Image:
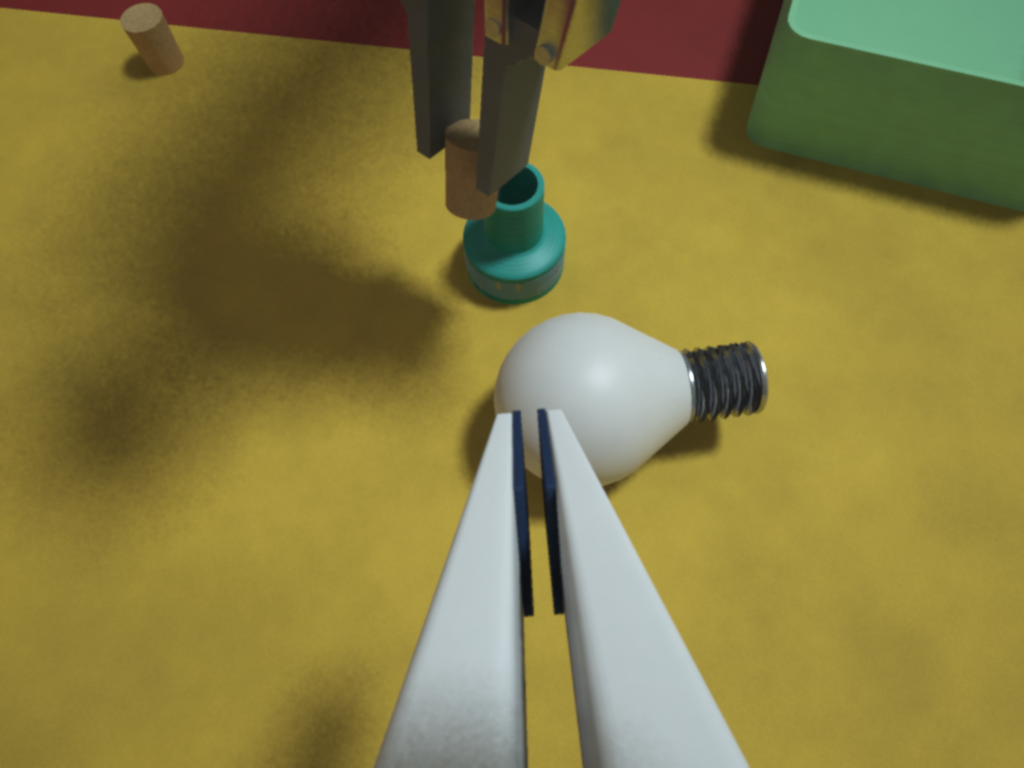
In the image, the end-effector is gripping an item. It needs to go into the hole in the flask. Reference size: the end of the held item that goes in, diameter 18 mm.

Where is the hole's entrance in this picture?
[512, 184]
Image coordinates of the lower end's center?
[470, 204]
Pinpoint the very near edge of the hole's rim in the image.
[514, 204]
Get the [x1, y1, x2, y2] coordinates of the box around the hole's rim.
[487, 164, 538, 204]
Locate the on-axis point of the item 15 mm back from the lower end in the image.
[473, 165]
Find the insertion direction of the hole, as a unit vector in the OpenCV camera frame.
[0.02, 0.40, 0.91]
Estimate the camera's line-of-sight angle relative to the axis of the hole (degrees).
39
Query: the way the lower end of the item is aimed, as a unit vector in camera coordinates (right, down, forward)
[-0.10, 0.65, 0.75]
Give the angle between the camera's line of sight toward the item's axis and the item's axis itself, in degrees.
55
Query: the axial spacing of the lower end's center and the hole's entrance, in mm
9.6
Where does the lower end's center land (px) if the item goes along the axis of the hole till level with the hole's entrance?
[472, 221]
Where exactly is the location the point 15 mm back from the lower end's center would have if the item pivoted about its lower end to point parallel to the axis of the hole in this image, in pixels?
[467, 174]
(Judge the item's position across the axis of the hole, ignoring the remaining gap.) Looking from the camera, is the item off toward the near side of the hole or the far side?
Near side
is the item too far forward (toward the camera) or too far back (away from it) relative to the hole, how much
too far forward, 15.1 mm
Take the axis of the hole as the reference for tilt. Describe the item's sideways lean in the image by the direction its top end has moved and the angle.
Right, 8°
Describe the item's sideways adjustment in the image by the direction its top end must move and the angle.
Left, 8°
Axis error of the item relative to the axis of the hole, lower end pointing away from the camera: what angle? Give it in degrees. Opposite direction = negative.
-17
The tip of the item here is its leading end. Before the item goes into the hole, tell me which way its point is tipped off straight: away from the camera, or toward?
Toward
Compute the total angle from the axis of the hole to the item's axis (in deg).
19
